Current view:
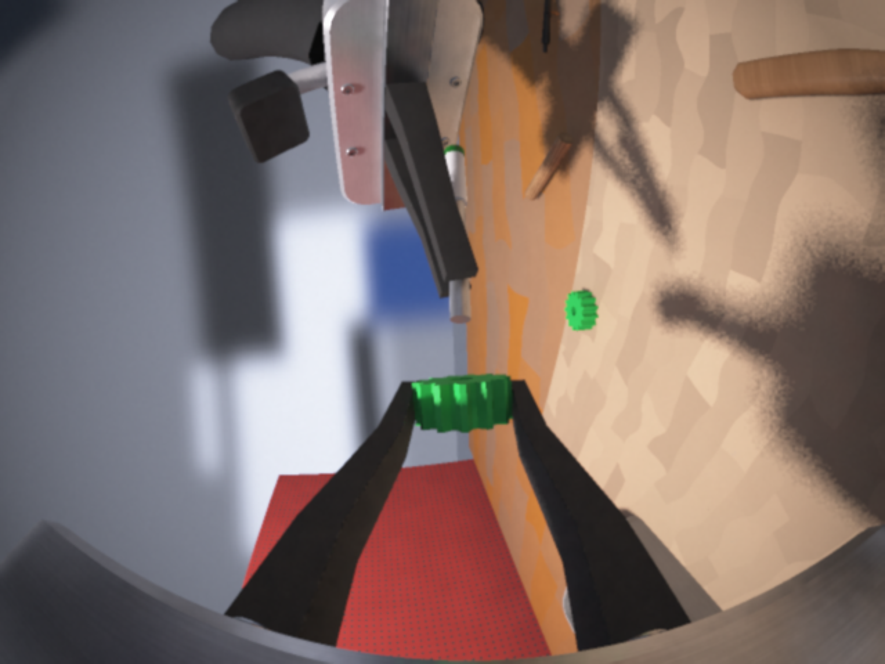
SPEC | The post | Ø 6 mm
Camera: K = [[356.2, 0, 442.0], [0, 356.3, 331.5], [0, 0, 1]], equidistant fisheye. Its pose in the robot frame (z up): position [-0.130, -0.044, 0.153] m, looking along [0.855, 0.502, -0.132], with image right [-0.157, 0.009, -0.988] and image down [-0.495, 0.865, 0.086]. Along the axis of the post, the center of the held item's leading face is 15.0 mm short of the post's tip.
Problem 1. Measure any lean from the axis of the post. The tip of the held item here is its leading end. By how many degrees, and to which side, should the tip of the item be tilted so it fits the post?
3° to the right
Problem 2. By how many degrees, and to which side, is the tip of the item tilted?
3° to the left
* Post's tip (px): [460, 319]
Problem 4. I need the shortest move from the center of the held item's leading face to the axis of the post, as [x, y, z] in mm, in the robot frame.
[-5.7, -7.3, 1.3]
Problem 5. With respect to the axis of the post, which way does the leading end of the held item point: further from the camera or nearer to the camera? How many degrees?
Nearer, 20 degrees
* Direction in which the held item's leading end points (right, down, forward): [-0.07, -1.00, 0.04]
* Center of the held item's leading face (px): [461, 379]
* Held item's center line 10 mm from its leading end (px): [463, 412]
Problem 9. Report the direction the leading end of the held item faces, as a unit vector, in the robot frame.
[0.54, -0.84, -0.02]
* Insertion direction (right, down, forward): [-0.01, -0.93, 0.37]
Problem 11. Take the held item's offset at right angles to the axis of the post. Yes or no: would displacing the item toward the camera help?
Yes
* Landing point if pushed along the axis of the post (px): [460, 331]
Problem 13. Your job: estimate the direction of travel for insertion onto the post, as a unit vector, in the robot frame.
[0.77, -0.62, -0.12]
